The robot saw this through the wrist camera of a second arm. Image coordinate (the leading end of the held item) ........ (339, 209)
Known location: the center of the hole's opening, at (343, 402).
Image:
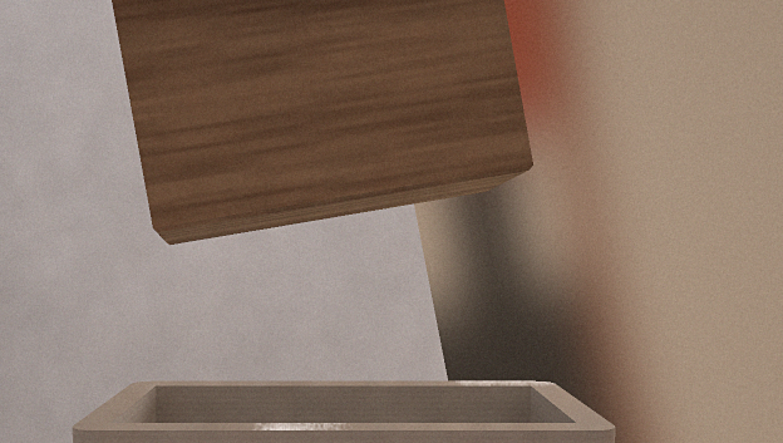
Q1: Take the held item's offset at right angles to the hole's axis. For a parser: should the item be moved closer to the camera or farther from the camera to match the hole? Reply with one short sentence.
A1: It should be moved closer to the camera.
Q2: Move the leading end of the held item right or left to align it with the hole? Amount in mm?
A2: 0.5 mm right
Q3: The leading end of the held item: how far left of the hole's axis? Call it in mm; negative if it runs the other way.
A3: +0.5
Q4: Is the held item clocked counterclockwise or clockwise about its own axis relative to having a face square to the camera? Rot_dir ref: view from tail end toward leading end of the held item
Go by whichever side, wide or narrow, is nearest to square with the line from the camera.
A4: Counterclockwise
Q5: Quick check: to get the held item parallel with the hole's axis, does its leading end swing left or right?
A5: Left
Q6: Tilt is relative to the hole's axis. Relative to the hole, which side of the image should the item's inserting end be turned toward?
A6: Left
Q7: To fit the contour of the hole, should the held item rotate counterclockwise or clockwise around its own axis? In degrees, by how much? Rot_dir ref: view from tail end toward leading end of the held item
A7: 7° clockwise
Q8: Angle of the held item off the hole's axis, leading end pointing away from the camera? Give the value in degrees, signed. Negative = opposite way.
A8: -4
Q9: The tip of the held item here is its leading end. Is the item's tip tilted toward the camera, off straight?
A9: Yes.
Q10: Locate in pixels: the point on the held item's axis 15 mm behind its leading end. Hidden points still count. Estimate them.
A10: (315, 78)
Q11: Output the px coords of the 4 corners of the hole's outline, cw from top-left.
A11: (111, 422), (155, 385), (530, 385), (576, 422)
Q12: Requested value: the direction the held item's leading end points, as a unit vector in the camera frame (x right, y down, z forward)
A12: [0.18, 0.98, 0.00]
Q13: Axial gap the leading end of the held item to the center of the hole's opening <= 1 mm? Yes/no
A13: No
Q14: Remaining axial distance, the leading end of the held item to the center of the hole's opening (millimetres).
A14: 19.9 mm
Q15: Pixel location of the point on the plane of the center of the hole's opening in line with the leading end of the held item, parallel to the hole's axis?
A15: (339, 385)
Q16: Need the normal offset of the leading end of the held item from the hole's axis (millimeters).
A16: 10.3
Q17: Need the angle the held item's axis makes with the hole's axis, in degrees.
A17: 11
